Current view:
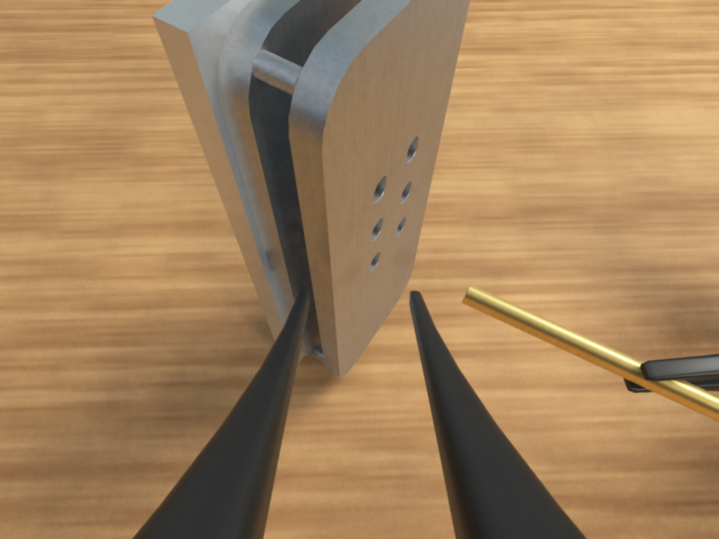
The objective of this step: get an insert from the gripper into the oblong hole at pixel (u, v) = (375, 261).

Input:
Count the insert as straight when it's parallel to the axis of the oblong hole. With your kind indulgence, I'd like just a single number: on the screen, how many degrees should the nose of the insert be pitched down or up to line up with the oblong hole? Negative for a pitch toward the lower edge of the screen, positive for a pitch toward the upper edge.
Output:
+4°
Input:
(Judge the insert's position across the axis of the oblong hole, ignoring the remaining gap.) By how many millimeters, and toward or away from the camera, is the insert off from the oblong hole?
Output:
3 mm away from the camera.
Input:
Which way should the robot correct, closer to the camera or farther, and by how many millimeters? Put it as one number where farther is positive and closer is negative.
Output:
-3 mm
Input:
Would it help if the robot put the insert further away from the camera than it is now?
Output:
No
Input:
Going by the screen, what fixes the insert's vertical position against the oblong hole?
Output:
Bring it lower
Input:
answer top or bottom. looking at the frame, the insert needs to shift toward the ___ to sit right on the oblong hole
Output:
bottom
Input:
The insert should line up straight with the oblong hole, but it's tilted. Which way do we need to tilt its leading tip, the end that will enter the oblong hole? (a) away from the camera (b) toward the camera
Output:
a
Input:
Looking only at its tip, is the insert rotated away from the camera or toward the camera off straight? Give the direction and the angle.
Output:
Toward the camera, 3°
